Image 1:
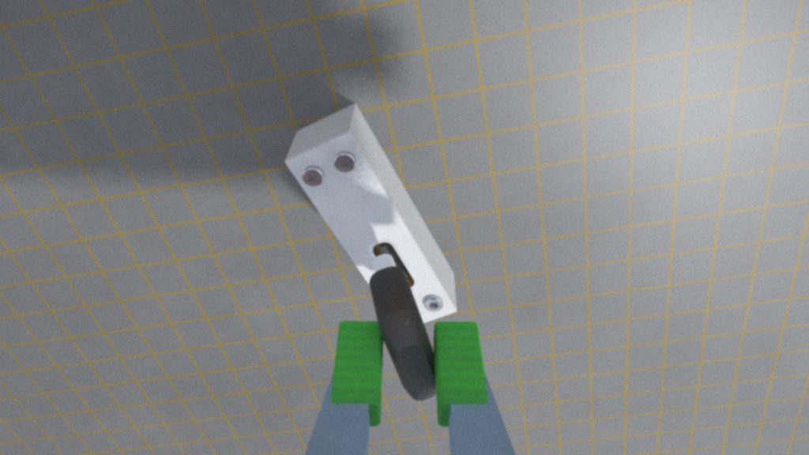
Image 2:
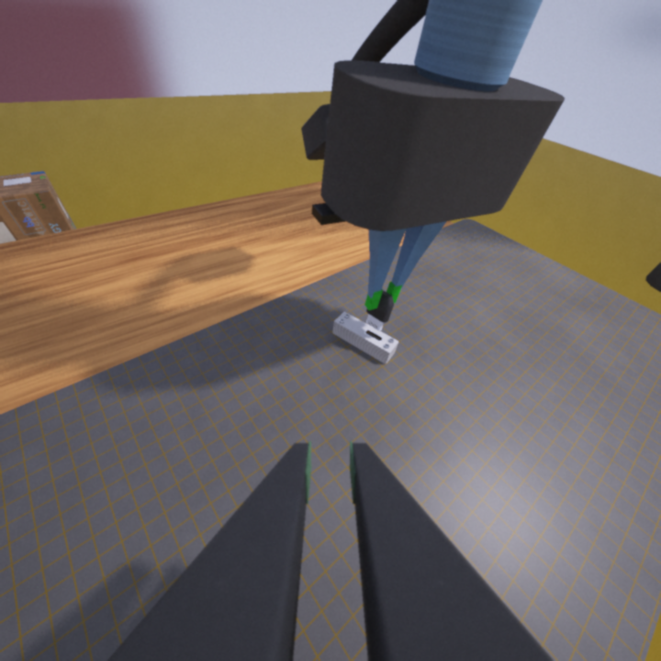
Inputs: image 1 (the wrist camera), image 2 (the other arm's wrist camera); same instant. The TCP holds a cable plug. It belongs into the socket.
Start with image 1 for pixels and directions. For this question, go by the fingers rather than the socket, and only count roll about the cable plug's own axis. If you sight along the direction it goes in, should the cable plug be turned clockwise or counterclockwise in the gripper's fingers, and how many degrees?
Clockwise, 18 degrees
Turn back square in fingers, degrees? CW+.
+18°
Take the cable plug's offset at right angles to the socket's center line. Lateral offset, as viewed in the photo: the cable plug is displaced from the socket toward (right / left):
Left
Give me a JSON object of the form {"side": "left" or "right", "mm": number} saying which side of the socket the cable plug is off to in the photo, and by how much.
{"side": "left", "mm": 0.6}
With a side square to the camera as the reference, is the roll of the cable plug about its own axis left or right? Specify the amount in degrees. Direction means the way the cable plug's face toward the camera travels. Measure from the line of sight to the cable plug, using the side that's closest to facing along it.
Left, 4 degrees
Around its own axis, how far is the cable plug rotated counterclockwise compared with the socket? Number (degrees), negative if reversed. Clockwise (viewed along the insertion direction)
-10
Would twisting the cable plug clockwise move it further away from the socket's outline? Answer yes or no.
Yes
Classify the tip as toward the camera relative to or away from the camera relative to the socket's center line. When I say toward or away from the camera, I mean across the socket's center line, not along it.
Toward
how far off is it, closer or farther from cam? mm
closer, 2.8 mm
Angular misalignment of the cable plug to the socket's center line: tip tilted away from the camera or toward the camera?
Away
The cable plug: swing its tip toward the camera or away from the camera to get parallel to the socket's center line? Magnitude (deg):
Toward, 8 degrees
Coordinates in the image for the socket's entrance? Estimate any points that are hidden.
(394, 266)
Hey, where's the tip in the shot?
(390, 280)
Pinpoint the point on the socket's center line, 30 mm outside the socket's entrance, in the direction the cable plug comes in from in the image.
(388, 358)
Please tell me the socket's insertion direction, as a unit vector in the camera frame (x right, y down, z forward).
[0.02, -0.56, 0.83]
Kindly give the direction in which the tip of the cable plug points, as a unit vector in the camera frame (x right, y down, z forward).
[-0.17, -0.45, 0.88]
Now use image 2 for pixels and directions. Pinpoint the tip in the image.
(373, 326)
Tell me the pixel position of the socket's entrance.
(373, 335)
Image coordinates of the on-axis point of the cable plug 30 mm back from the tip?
(384, 295)
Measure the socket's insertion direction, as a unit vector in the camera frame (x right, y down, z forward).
[-0.09, 0.68, 0.73]
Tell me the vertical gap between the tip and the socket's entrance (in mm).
8.9 mm
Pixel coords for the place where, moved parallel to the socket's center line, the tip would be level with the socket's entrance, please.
(371, 333)
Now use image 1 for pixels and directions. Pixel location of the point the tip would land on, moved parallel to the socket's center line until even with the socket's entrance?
(392, 257)
